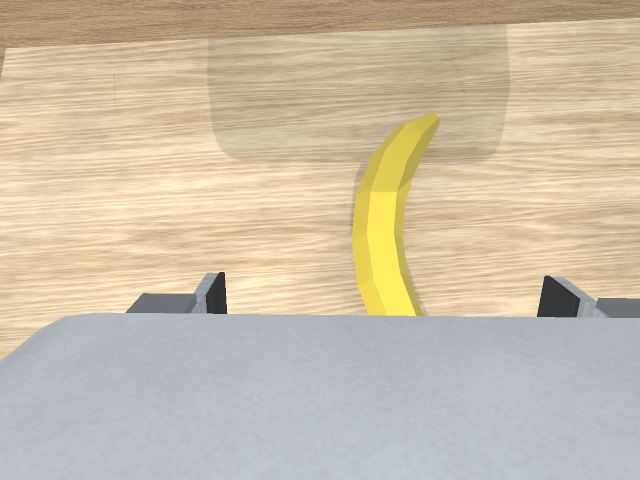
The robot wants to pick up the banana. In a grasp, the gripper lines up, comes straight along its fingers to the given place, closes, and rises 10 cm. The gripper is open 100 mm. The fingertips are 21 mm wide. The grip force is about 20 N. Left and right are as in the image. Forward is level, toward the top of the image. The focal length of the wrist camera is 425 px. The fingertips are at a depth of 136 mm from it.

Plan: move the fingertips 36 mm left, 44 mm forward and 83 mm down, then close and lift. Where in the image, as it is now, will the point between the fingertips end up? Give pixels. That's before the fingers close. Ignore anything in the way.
[288, 245]

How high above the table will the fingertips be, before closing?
10 mm

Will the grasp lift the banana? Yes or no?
No
